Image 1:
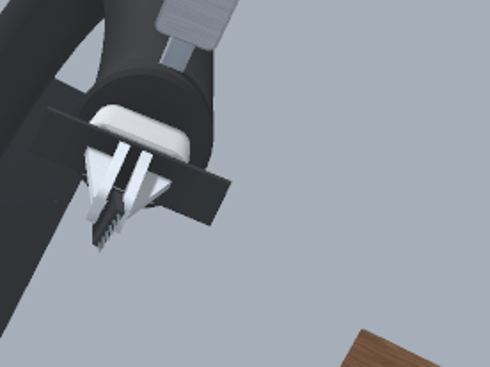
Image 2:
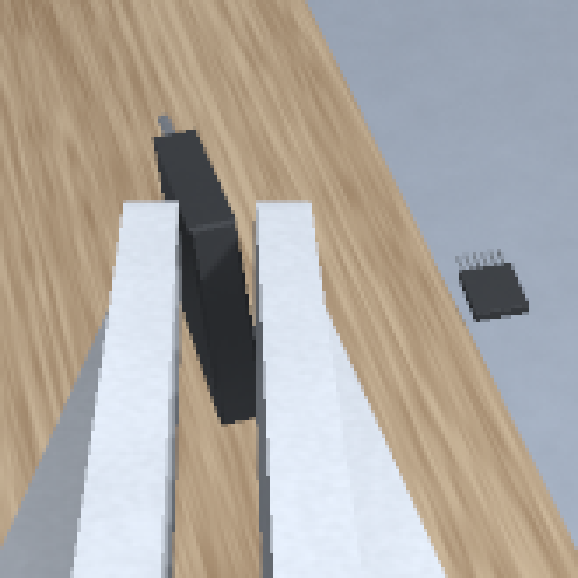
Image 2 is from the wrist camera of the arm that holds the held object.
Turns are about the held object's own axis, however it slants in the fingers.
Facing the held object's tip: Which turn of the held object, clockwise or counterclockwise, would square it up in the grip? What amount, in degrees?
counterclockwise, 9°
